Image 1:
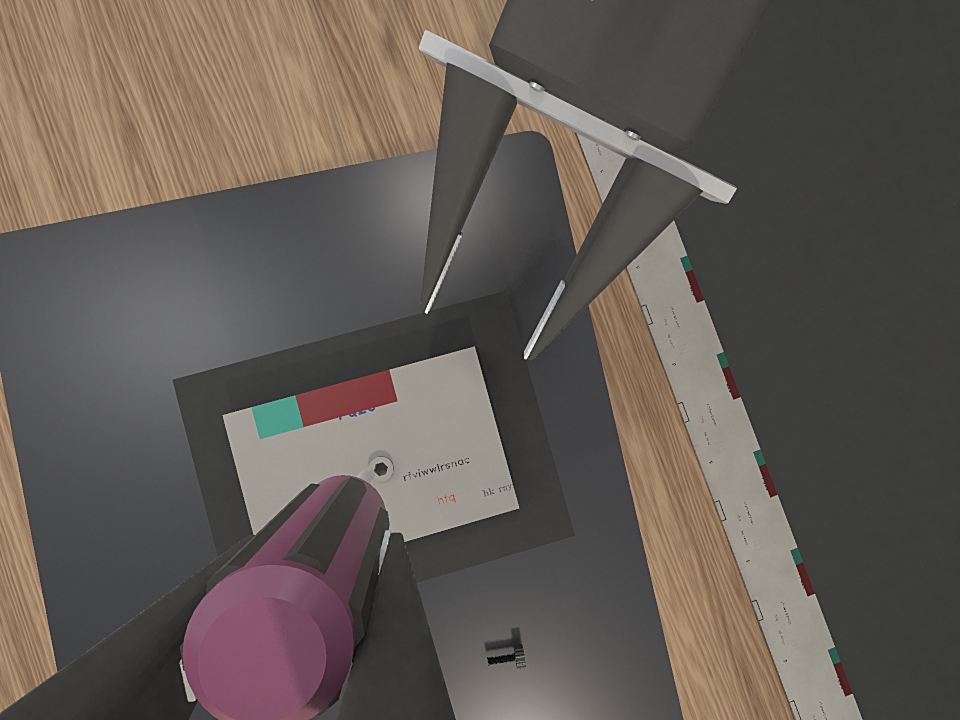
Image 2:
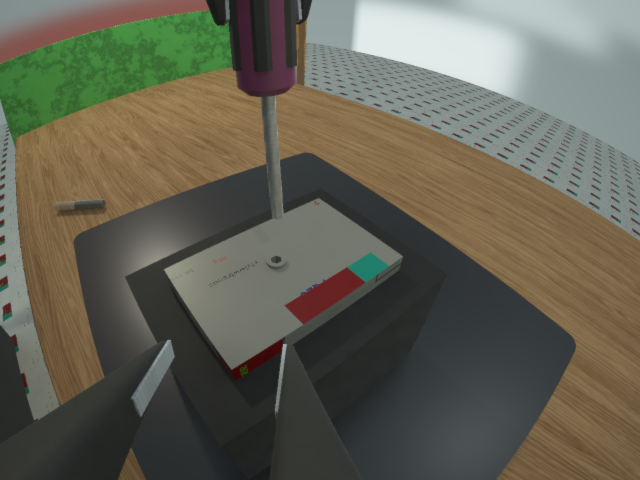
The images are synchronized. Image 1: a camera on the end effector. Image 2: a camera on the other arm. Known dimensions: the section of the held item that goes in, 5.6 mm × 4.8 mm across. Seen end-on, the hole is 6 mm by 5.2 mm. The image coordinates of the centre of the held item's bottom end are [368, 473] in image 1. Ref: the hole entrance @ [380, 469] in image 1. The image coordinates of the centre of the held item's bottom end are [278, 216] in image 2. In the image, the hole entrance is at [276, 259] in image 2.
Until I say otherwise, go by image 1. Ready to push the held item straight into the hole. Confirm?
Not yet. Swing the held item's back end 3.0° left, pivoting on its leading end. Twist it 14.6° counterclockwise, as seen from its back end. Shift the held item 1 mm right and 3 mm down in the image. Then guide it straight in.
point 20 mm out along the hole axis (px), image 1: [373, 477]
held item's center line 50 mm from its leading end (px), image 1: [348, 508]
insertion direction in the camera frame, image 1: [-0.05, 0.05, 1.00]
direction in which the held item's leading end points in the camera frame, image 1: [-0.10, 0.03, 0.99]
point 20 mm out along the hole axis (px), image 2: [274, 229]
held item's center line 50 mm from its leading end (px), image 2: [268, 110]
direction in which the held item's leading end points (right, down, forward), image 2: [0.01, 0.75, 0.66]
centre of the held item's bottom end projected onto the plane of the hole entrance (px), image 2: [279, 262]
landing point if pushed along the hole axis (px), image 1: [379, 462]
